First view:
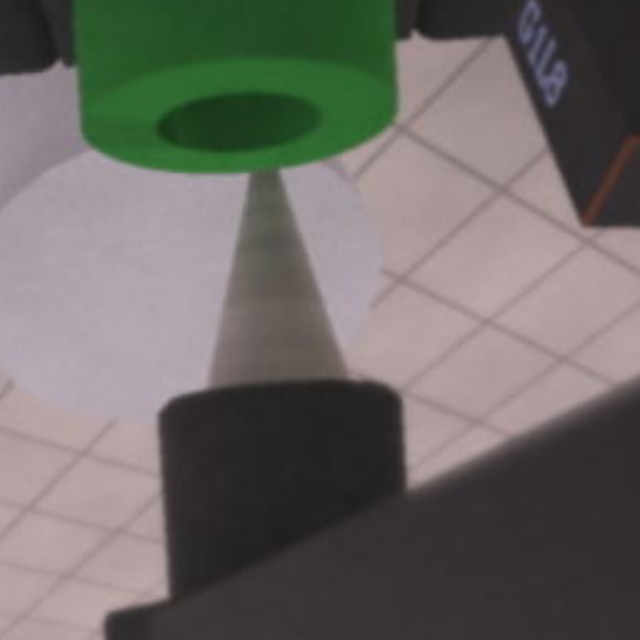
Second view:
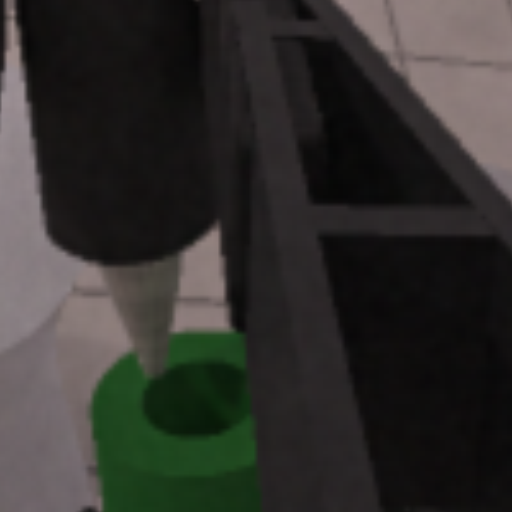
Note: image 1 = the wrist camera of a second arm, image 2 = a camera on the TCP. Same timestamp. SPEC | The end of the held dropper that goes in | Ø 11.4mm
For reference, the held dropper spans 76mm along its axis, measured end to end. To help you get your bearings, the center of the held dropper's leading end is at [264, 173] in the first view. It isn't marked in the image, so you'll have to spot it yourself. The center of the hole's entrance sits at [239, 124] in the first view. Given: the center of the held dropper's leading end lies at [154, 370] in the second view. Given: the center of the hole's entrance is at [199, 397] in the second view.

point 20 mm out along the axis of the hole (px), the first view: [255, 408]
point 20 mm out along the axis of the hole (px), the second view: [175, 212]
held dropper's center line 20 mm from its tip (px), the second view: [130, 187]
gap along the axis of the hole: 2.2 mm
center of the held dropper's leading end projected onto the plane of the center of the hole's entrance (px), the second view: [157, 390]
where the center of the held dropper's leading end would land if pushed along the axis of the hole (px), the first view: [263, 143]
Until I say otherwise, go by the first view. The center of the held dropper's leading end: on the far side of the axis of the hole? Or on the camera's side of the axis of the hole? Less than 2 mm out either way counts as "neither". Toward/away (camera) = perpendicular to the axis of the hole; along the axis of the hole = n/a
far side
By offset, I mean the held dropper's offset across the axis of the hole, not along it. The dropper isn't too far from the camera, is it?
Yes, it is.
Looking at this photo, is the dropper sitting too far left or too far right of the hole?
It's sitting too far right.
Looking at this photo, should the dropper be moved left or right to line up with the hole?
It should be moved left.
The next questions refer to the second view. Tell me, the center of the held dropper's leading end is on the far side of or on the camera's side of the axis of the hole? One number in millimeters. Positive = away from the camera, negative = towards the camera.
2.0
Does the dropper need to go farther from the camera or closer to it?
Closer to the camera, by 2.0 mm.
